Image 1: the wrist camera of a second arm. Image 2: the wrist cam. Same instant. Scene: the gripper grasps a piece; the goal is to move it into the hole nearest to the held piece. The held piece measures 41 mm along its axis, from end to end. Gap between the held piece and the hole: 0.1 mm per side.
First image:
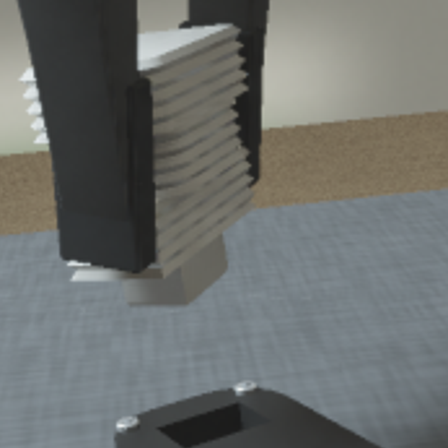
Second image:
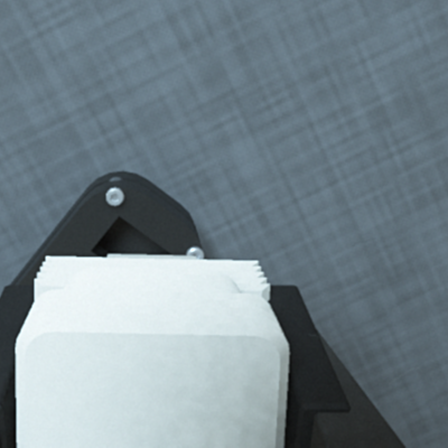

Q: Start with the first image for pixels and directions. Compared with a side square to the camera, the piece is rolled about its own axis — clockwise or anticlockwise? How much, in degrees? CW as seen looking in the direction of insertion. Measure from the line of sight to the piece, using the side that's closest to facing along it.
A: Clockwise, 29°

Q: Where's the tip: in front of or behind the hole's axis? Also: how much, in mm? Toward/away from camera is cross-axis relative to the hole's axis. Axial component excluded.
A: Behind, 6.4 mm

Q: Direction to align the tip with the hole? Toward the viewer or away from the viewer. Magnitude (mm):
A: Toward, 6.4 mm

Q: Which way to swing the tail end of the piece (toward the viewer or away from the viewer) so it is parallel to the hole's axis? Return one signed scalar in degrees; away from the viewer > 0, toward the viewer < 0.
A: 0

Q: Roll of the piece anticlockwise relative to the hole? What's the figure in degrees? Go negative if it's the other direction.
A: 37

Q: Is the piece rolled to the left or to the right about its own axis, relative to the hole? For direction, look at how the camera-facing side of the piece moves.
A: Right

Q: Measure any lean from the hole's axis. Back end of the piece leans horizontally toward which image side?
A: Left

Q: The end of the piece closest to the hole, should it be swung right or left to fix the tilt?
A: It should be swung left.

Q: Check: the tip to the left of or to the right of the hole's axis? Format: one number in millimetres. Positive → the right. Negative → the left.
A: -3.4

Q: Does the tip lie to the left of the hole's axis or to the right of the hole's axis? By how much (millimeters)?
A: Left, 3.4 mm
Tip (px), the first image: x=179, y=288
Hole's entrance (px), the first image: x=213, y=424
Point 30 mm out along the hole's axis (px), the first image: x=195, y=272
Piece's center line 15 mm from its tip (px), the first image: x=164, y=206
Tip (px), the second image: x=151, y=280
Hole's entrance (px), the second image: x=133, y=253
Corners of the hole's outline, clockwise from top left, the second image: x=119, y=215, x=175, y=256, x=146, y=290, x=90, y=250
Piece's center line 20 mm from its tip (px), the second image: x=151, y=330
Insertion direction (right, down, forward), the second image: [-0.03, -0.17, 0.98]
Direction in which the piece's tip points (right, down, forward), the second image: [0.00, -0.13, 0.99]
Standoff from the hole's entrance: 25.6 mm
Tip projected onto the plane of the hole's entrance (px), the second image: x=148, y=233
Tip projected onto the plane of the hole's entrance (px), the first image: x=195, y=414
